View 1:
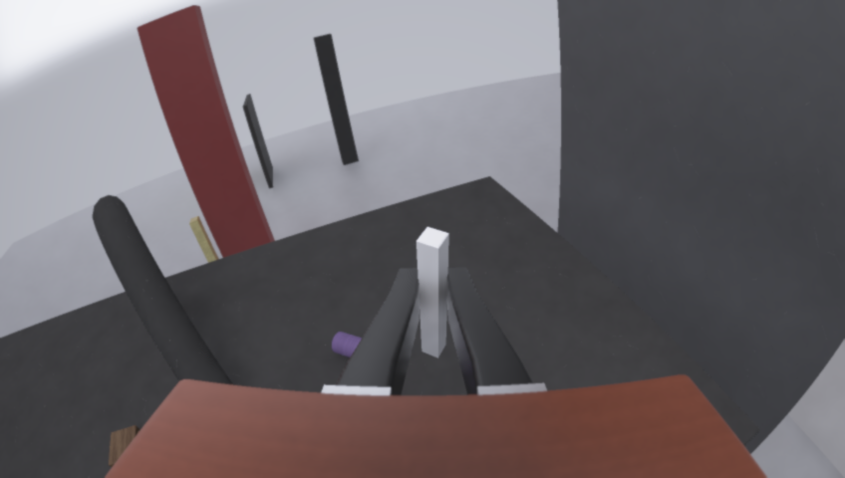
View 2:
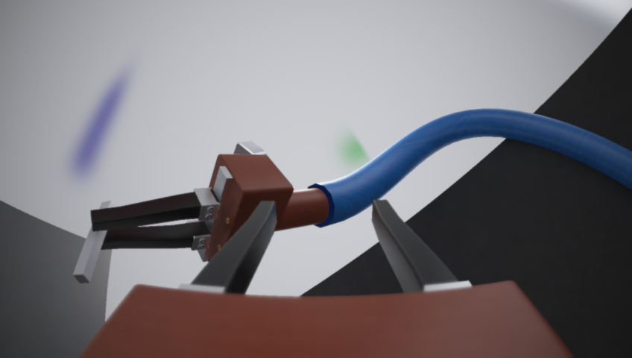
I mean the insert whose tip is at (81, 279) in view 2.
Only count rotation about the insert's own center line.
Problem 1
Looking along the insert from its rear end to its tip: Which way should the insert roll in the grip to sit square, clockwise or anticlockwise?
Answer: anticlockwise
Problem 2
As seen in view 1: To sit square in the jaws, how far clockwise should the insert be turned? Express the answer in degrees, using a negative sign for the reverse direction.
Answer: -27
